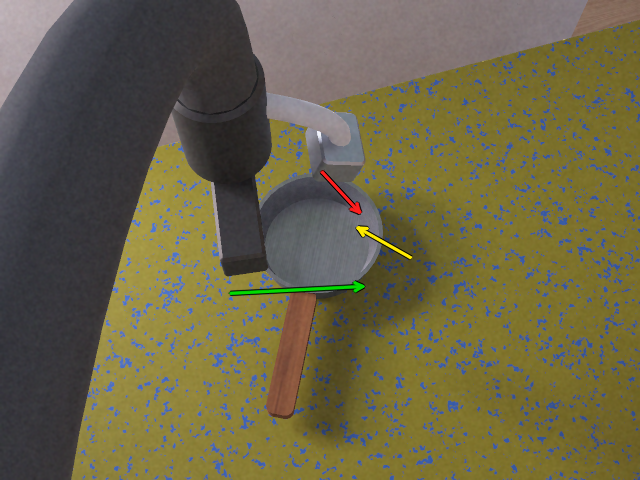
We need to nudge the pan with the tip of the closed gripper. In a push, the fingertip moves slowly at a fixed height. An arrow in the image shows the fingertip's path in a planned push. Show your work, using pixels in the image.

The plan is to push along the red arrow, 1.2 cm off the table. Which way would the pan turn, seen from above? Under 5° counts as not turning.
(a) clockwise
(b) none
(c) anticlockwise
Center of mass: (314, 251)
Path: (322, 172) to (359, 212)
Looking along the push, its line passes 5.6 cm left of the center of mass.
Pushing on the left turns it clockwise.
Answer: a
